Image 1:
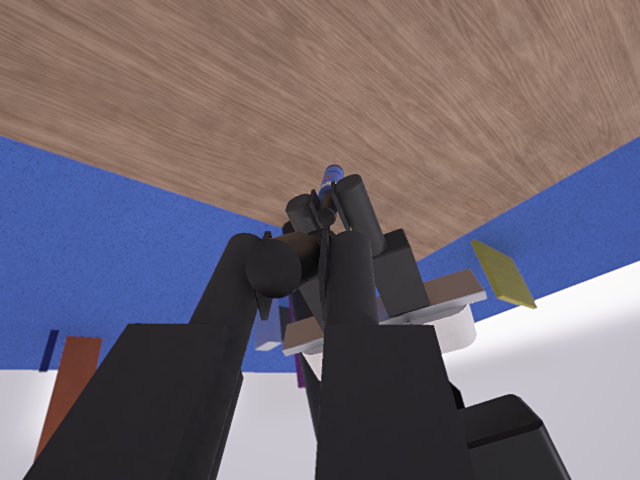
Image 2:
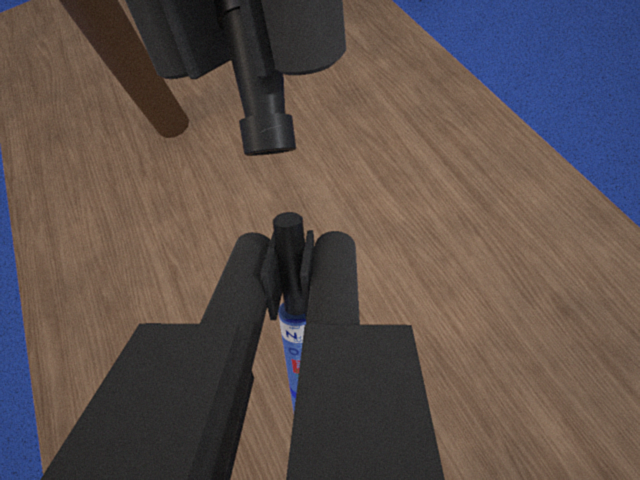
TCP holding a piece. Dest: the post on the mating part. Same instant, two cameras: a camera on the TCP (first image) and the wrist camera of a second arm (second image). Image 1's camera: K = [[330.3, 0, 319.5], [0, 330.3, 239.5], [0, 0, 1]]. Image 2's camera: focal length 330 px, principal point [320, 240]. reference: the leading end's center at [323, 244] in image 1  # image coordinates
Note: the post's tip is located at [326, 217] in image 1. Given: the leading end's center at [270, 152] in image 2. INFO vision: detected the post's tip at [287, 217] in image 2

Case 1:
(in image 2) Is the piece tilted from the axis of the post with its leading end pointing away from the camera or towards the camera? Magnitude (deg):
19 deg towards
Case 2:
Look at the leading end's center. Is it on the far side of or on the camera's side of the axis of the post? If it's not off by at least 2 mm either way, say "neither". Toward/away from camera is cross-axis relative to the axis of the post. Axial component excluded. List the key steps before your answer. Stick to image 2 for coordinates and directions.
Image 2: leading end at [270, 152], post at [287, 217]
Image 1: leading end at [323, 244], post at [326, 217]
Let g be the gap along the axis, d the offset away from image 2's camera, and s the offset to the right in image 2
s ≈ -2.4 mm
In image 2 it looks 16.9 mm out along the axis: 0.9 g + 0.43 d + 0.01 s = 16.9
In image 1 it looks 10.9 mm out along the axis: 0.32 g - 0.67 d - 0.66 s = 10.9
Solving: g = 20.7 mm, d = -4.0 mm
Answer: camera's side
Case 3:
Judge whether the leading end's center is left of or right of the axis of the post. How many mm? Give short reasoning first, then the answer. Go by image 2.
Leading end at [270, 152], post at [287, 217]
Gap along the axis ≈ 20.6 mm
Pushed straight on, it lands at [279, 224]
Its miss has a component of 8.4 px left
Scale that way ≈ 3.44 px/mm
Offset = 8.4 / 3.44 = 2.4 mm
Answer: 2.4 mm left
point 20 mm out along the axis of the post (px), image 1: [323, 233]
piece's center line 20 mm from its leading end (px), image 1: [308, 252]
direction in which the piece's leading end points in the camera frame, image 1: [0.28, -0.12, 0.95]
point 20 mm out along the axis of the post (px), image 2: [279, 150]
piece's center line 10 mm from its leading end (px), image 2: [264, 111]
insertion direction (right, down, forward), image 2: [0.05, 0.87, 0.50]
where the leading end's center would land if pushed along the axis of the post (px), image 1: [326, 227]
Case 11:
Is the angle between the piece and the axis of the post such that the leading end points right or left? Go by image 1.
right
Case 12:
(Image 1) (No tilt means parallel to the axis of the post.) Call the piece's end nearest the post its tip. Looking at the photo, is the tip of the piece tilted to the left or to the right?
To the right.
